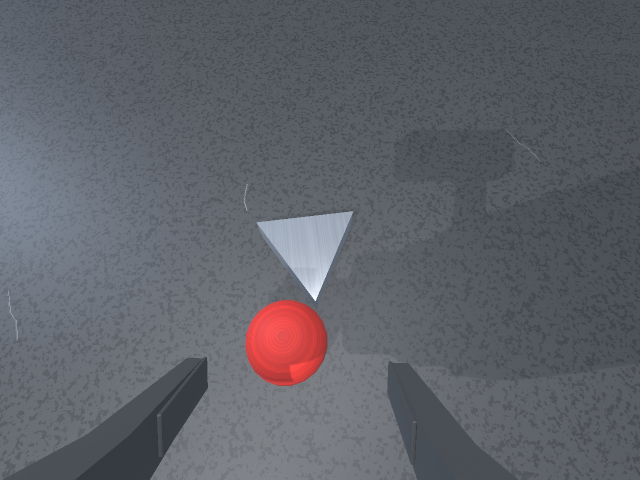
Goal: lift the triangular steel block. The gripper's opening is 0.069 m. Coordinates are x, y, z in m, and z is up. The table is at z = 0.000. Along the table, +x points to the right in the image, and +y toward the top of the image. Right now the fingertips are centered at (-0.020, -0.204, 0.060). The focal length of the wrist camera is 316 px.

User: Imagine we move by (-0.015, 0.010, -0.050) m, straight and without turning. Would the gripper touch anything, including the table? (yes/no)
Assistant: no

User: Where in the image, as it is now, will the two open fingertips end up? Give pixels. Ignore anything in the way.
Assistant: (212, 355) and (340, 358)

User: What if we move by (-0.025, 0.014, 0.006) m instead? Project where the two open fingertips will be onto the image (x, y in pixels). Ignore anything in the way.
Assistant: (145, 331) and (323, 335)

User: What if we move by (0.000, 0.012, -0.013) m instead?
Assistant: (221, 344) and (379, 347)

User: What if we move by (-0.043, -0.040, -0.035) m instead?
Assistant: (122, 473) and (280, 478)

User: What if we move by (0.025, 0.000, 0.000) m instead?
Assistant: (272, 372) and (453, 376)

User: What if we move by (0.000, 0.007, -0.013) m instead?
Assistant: (220, 354) and (380, 358)

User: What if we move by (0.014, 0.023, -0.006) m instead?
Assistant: (252, 315) and (412, 318)

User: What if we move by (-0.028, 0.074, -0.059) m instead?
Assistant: (211, 251) and (317, 253)

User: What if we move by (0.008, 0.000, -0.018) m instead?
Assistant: (240, 373) and (399, 377)
